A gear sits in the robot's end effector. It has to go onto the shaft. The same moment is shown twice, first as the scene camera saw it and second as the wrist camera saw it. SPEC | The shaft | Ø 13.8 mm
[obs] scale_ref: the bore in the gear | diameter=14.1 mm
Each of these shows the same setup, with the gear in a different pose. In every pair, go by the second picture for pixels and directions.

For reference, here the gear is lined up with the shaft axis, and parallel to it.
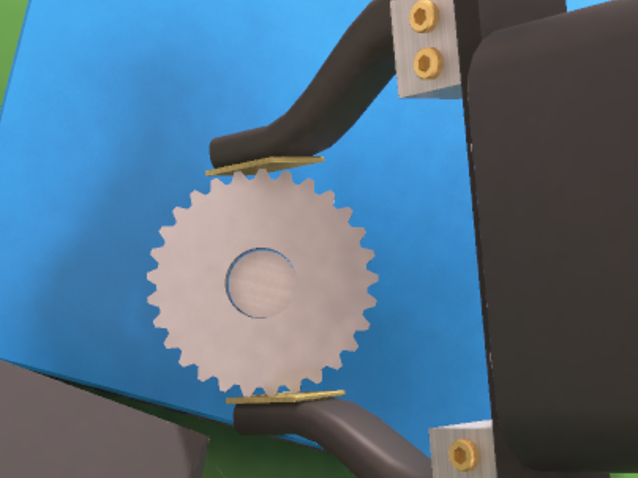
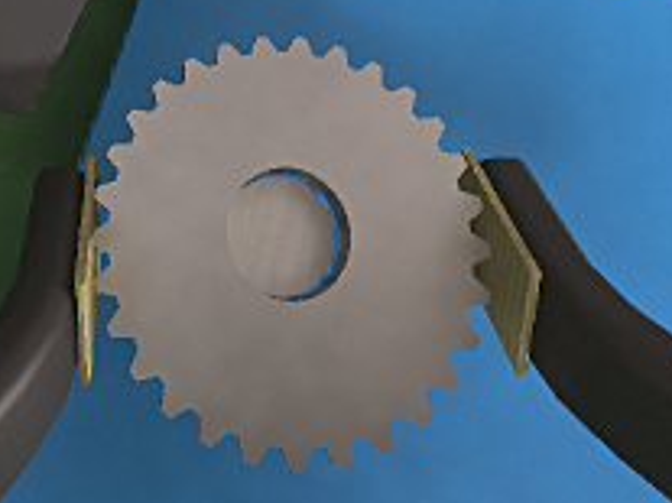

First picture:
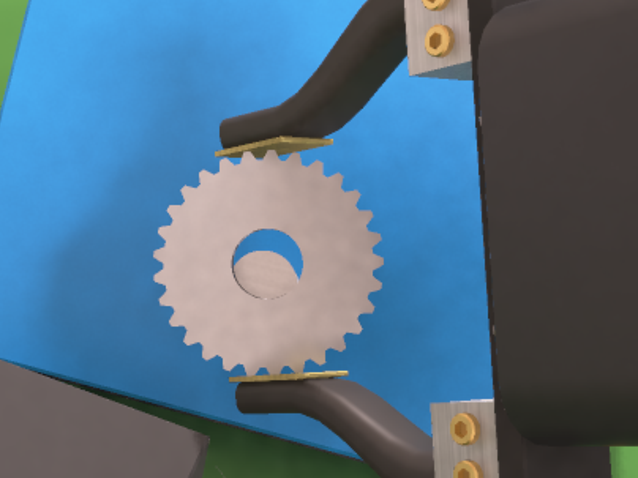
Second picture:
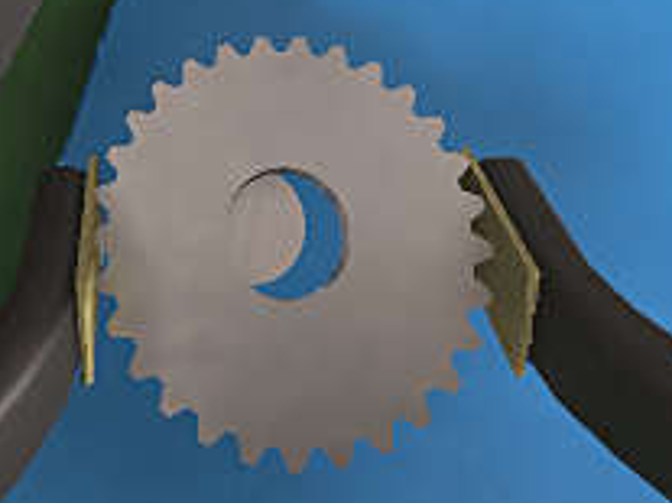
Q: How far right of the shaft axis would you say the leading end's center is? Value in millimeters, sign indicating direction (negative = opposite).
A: 4
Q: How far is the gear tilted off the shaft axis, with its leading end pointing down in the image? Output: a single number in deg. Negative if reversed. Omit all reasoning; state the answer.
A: 0
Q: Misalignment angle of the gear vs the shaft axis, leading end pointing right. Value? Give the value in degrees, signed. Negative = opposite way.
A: 2
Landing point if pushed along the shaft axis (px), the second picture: [282, 234]
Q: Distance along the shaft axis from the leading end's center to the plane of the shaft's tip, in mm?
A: Hard to tell from this far: about 0 to 11 mm. A closer look would help.

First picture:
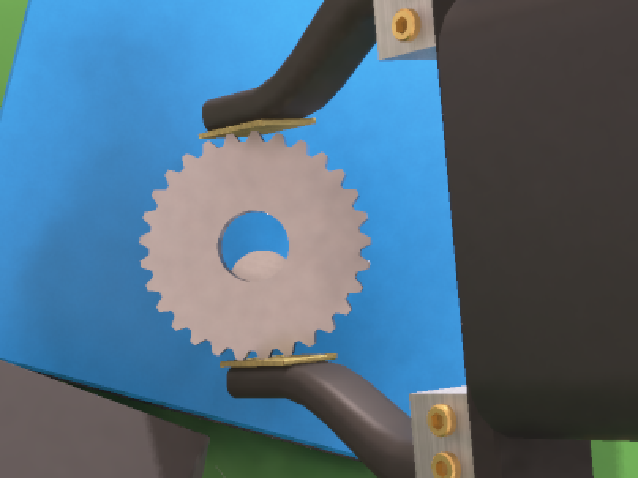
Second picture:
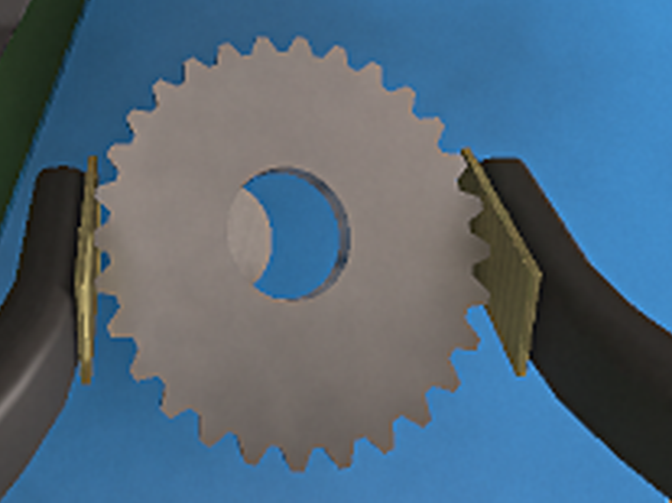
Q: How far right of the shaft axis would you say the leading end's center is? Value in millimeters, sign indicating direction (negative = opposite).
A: 8
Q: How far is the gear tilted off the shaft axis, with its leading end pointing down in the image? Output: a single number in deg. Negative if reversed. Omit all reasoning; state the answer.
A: 3
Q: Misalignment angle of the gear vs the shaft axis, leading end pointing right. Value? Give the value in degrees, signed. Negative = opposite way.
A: 2
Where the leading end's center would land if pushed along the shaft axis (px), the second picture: [276, 233]
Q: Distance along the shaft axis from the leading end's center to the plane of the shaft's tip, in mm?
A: Hard to tell from this far: about 2 to 15 mm. A closer look would help.

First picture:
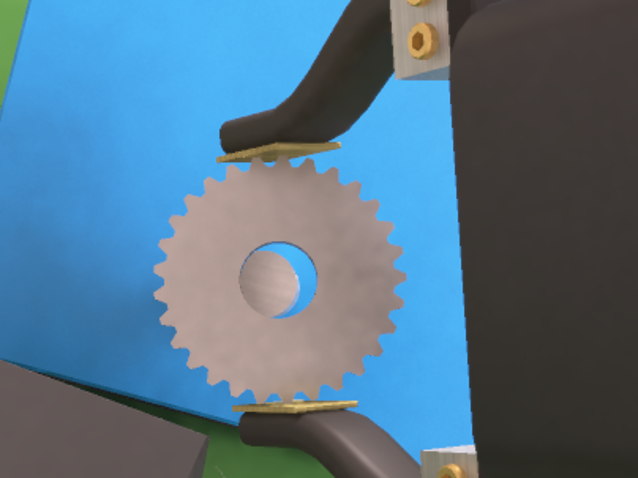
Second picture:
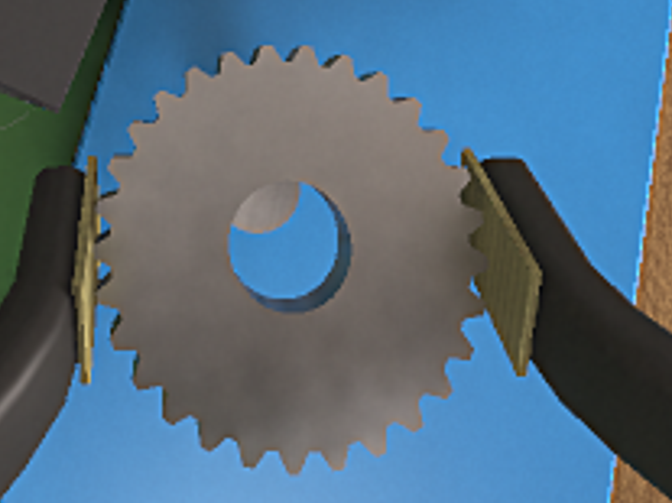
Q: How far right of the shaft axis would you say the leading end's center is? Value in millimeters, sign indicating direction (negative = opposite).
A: 0
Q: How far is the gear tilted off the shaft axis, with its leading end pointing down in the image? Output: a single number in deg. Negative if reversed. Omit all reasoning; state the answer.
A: -2
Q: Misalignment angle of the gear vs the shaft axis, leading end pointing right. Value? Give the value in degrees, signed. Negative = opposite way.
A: -1
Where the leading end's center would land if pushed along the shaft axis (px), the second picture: [255, 212]
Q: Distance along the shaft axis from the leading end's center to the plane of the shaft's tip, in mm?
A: Hard to tell from this far: about 27 to 42 mm. A closer look would help.
